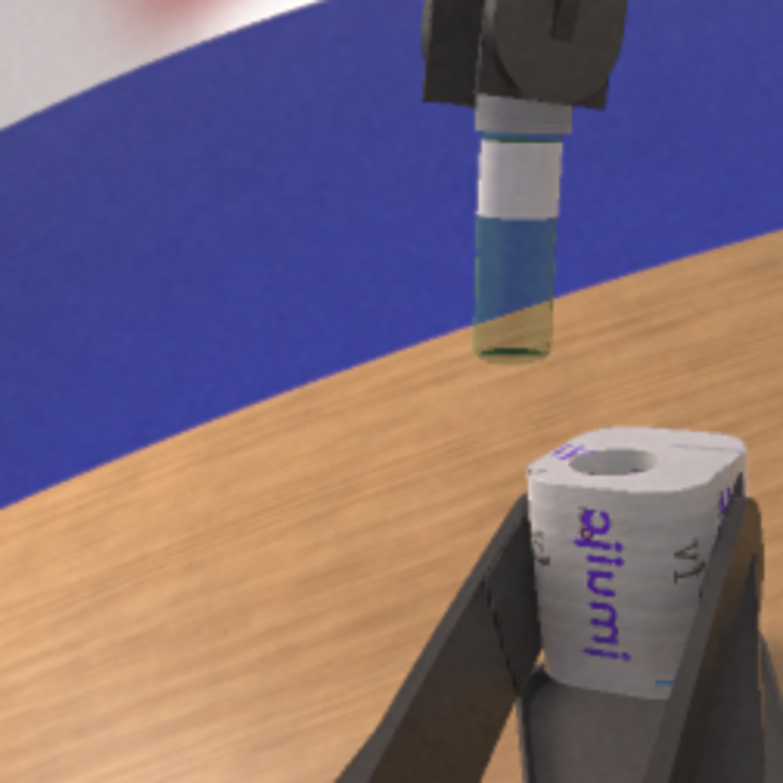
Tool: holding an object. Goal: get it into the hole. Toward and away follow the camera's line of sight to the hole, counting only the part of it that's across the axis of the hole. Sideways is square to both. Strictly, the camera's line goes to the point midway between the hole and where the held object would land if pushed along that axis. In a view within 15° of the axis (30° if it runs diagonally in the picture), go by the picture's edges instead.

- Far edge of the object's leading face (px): x=513, y=347
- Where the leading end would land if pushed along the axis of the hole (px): x=518, y=459
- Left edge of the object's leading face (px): x=477, y=355
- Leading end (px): x=512, y=356
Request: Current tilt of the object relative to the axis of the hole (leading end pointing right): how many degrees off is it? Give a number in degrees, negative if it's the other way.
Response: -3.6
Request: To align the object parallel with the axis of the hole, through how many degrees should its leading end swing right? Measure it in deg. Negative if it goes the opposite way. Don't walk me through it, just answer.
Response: 3.6
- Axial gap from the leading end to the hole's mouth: 15.2 mm
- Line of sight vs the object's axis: 75.5°
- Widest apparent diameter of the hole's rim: 92 px
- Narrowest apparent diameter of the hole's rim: 27 px
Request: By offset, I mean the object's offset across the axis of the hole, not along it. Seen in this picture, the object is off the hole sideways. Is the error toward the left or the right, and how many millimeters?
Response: Toward the left, 14.2 mm
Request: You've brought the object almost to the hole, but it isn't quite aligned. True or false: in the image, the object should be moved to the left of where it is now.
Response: False
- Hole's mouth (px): x=614, y=461
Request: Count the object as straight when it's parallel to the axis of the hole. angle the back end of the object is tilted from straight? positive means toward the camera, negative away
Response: +3.7°
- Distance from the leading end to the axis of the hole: 14.8 mm
